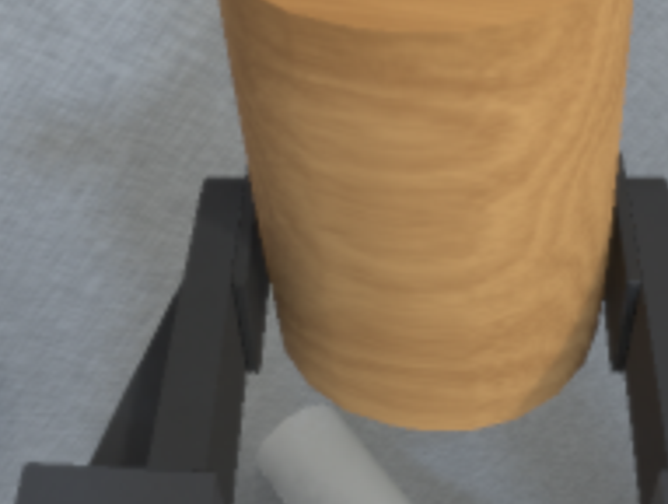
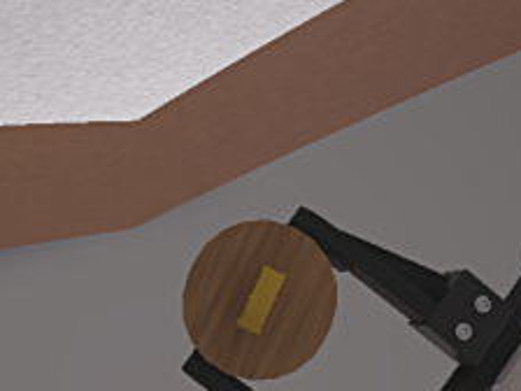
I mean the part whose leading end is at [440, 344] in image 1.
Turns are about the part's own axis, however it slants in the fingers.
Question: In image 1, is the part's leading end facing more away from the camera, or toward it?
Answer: Away

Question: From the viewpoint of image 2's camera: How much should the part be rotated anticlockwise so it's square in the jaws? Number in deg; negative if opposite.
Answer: -12

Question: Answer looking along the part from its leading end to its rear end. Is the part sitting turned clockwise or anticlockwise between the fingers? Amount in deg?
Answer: Anticlockwise, 12 degrees

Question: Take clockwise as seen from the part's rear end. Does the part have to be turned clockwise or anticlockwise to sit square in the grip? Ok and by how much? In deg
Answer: Anticlockwise, 12 degrees
